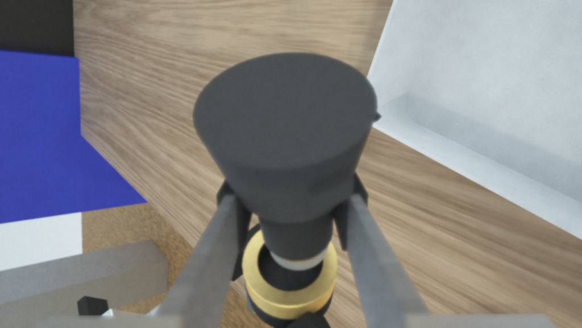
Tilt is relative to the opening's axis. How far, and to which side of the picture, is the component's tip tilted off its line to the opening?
4° to the right
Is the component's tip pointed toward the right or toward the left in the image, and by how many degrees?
Toward the right, 4°
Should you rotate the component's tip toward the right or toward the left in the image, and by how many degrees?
Toward the left, 4°
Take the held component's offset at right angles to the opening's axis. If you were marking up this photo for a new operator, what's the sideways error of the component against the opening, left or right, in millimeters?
Right, 3.3 mm
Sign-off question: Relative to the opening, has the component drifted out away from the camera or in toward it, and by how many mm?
Out away from the camera, 2.9 mm
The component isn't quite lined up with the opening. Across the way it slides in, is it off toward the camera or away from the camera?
away
